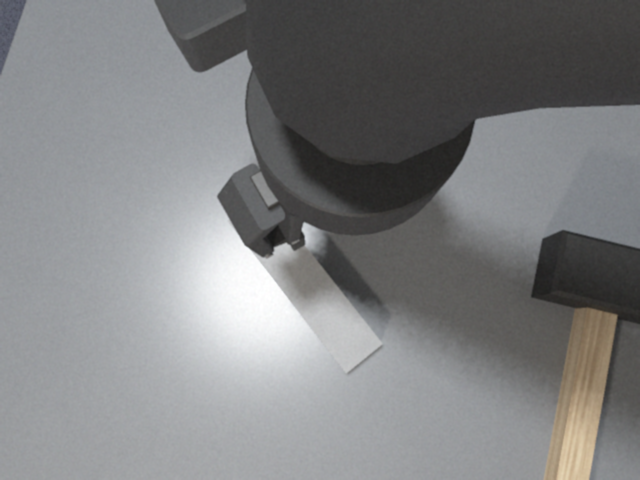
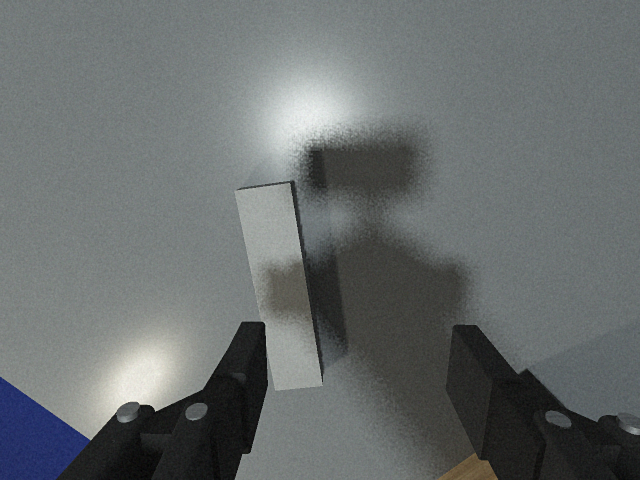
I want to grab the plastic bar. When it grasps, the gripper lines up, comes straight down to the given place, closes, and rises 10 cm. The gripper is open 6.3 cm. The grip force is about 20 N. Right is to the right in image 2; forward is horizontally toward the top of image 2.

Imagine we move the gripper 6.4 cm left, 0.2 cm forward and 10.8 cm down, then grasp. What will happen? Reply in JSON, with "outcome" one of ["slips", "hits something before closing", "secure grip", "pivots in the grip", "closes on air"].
{"outcome": "hits something before closing"}

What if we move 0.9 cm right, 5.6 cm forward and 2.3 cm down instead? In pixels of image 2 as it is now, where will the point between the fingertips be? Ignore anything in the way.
(381, 188)

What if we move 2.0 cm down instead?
(353, 328)

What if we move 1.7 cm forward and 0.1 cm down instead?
(358, 312)

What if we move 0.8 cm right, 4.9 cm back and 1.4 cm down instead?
(370, 439)

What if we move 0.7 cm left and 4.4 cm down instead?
(336, 301)

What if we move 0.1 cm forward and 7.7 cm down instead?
(346, 274)

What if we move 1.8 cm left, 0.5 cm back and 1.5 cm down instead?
(308, 346)
